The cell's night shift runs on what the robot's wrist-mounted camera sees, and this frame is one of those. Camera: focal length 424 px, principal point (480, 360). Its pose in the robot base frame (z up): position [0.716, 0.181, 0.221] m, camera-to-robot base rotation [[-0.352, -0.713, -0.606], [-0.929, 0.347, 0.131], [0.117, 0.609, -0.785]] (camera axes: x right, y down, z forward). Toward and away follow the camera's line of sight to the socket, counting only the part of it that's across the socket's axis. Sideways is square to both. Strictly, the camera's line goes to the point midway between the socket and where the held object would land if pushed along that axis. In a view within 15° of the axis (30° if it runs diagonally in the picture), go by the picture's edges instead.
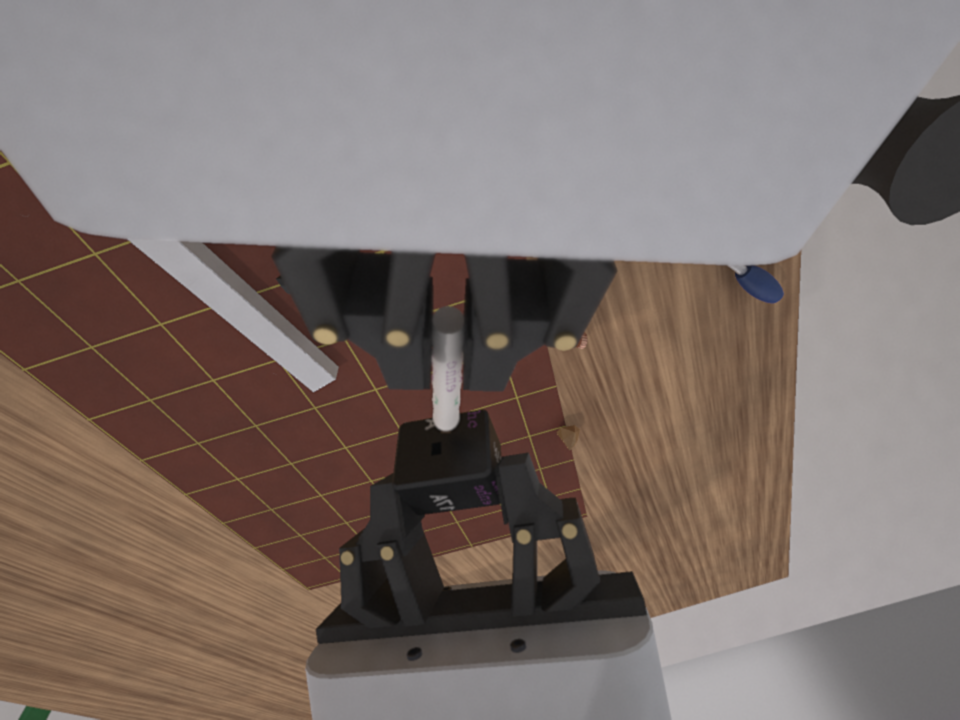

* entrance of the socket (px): (436, 448)
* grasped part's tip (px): (445, 428)
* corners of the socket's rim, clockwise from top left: (431, 443), (441, 441), (441, 454), (430, 455)
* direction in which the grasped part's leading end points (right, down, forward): [-0.07, 0.65, 0.75]
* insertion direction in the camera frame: [0.24, 0.66, 0.71]
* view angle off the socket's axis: 36°
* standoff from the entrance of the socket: 4.2 mm
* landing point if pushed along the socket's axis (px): (449, 434)
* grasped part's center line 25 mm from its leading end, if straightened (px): (421, 384)

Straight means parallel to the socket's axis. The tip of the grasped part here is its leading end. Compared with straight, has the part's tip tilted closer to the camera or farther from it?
Farther from the camera.

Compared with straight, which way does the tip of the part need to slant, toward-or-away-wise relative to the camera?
Toward the camera

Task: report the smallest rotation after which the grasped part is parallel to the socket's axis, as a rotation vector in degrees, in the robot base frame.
[-2, 5, 18]

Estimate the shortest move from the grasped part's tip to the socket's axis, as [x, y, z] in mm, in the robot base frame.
[-0.1, 5.2, 4.4]

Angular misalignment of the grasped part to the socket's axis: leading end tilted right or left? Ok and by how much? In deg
15° left

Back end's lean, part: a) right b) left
a

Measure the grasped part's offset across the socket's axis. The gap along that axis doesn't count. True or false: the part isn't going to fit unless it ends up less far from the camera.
True

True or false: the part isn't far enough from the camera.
False

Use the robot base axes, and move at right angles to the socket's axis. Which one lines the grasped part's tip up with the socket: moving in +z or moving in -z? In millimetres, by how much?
4.4 mm +z
